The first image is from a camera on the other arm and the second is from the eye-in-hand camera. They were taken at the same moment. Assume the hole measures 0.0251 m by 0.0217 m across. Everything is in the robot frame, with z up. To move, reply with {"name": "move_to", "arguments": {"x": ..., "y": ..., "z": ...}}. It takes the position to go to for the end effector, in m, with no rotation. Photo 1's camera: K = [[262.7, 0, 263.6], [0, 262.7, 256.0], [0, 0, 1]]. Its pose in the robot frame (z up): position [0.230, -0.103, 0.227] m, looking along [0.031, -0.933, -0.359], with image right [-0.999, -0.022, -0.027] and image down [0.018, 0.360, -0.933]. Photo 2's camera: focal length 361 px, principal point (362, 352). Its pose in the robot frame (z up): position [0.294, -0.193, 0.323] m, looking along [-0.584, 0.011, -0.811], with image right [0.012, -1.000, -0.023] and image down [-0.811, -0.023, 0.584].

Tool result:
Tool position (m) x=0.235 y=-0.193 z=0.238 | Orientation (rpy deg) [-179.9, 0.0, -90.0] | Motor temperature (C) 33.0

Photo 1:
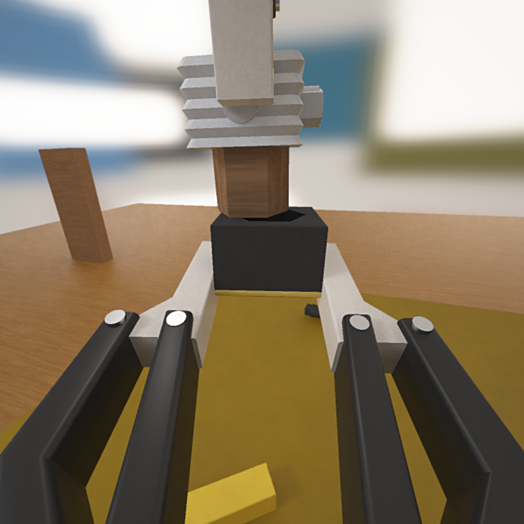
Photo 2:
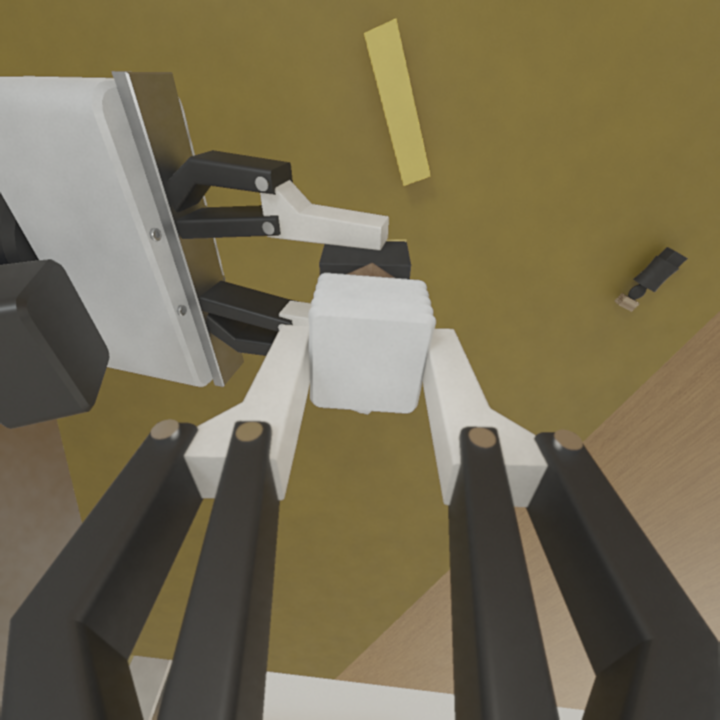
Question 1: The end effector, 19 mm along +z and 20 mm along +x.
{"name": "move_to", "arguments": {"x": 0.255, "y": -0.193, "z": 0.257}}
